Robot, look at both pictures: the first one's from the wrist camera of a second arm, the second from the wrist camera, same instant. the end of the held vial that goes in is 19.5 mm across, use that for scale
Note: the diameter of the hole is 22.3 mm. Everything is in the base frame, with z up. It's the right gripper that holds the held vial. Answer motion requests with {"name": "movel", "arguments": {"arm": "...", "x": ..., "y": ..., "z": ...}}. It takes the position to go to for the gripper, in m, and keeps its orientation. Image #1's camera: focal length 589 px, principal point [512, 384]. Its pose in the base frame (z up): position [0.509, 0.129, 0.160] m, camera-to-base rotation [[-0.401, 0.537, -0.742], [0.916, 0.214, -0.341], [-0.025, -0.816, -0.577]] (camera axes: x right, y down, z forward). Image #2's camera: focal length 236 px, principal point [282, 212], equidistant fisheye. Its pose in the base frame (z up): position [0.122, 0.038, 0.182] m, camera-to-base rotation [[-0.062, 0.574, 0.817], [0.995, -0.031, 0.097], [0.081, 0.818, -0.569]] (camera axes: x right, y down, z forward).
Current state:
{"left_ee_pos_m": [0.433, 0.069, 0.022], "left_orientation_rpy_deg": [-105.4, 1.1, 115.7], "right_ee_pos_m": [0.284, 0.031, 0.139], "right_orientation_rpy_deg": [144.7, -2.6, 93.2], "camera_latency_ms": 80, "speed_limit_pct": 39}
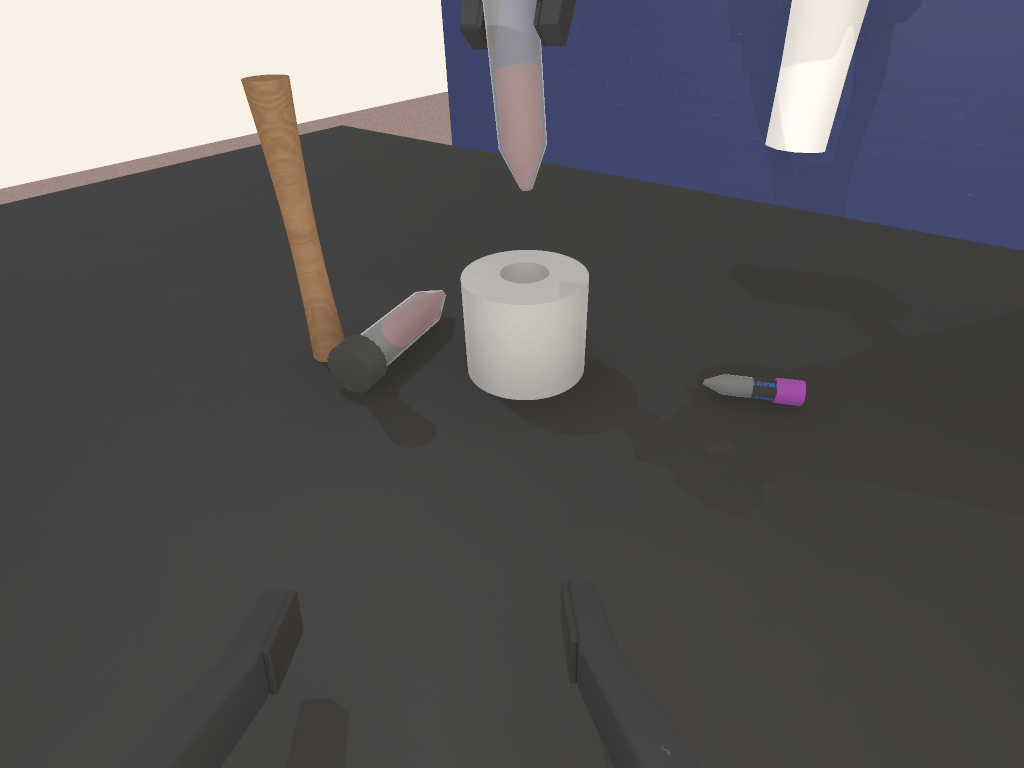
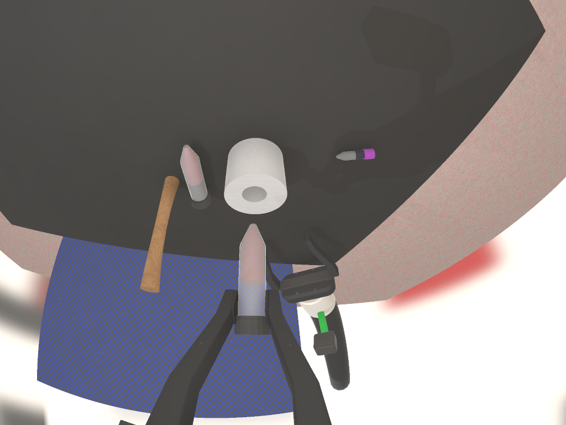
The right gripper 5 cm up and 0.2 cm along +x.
{"name": "movel", "arguments": {"arm": "right", "x": 0.286, "y": 0.031, "z": 0.189}}
